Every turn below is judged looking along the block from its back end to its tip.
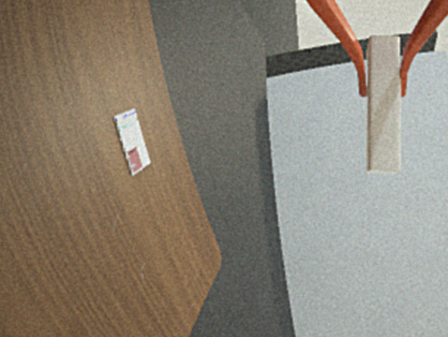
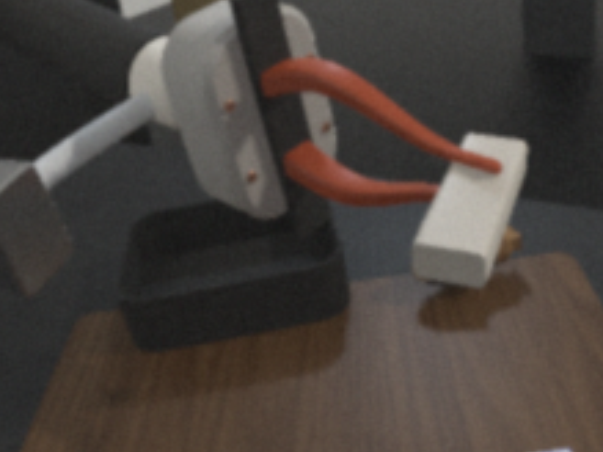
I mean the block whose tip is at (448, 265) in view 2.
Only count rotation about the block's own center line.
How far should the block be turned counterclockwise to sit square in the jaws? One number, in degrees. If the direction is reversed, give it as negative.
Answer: -5
